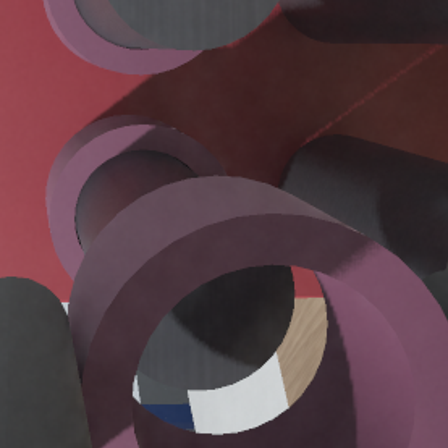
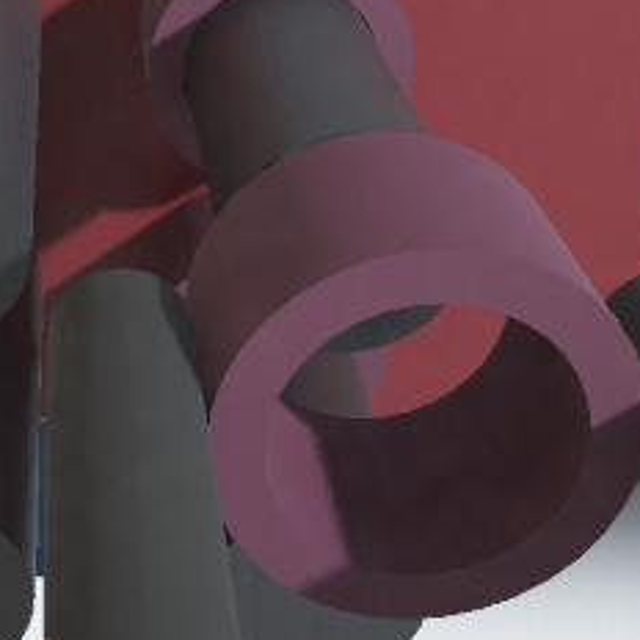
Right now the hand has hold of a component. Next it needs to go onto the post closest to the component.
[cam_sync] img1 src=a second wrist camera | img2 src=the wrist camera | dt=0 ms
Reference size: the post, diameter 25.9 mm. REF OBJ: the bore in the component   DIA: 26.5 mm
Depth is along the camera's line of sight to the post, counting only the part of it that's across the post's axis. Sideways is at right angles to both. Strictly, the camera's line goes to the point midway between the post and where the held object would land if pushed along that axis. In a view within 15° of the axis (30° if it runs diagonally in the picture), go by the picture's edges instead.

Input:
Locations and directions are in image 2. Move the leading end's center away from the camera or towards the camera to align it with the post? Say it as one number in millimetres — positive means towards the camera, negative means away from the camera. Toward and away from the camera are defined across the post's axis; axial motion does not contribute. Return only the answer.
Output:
-0.1
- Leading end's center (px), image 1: (216, 325)
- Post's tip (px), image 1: (198, 295)
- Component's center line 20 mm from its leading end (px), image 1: (267, 396)
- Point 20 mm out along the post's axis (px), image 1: (238, 351)
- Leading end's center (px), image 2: (372, 302)
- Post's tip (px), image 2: (347, 246)
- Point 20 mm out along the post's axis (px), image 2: (389, 354)
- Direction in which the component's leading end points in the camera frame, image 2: [0.00, -0.36, 0.93]
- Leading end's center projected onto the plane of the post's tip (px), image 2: (350, 244)
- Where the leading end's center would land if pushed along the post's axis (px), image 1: (196, 296)
